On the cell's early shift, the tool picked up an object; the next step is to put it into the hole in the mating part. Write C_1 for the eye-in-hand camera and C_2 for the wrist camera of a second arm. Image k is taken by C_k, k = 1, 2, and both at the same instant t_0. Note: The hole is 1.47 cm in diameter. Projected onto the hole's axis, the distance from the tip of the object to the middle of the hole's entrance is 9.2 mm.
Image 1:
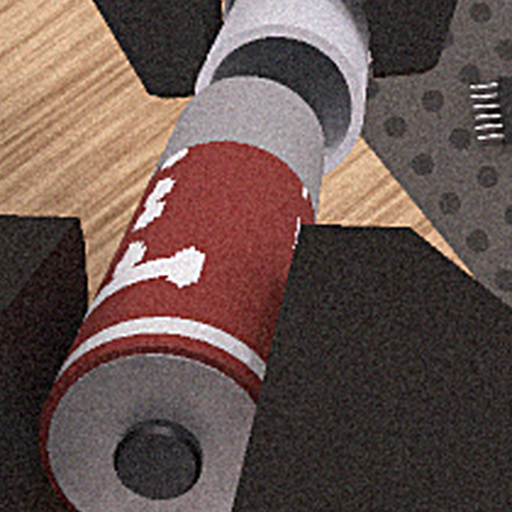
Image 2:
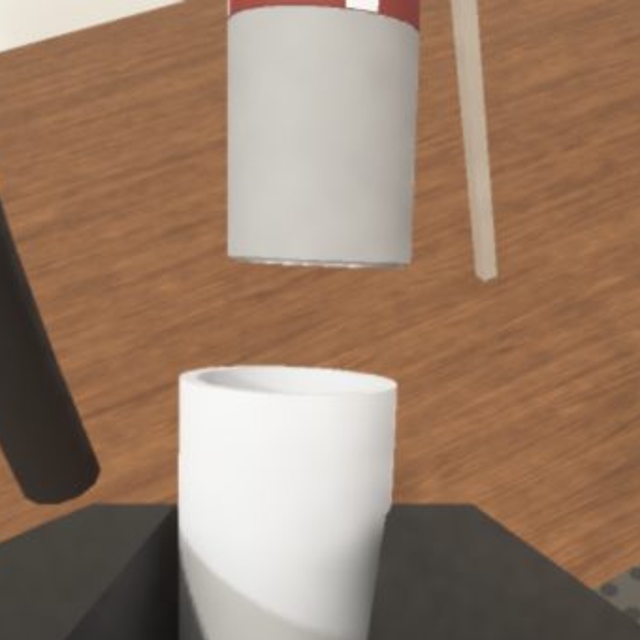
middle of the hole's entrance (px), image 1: [279, 107]

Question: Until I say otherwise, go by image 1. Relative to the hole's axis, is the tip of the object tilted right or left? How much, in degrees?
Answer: 0°
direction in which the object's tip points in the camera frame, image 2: [-0.04, 0.98, 0.20]
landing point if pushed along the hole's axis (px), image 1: [259, 115]

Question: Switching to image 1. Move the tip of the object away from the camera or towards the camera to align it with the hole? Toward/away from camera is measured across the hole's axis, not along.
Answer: towards

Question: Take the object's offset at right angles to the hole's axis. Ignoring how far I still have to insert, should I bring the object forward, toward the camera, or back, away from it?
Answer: I should bring it forward.
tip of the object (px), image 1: [249, 147]
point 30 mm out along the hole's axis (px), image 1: [244, 231]
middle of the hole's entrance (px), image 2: [290, 379]

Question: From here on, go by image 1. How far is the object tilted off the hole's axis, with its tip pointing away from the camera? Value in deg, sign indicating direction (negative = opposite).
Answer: 1

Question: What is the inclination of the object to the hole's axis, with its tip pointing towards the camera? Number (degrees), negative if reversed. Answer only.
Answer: -1
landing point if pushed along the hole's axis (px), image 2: [316, 379]
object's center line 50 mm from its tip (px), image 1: [160, 453]
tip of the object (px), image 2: [320, 264]
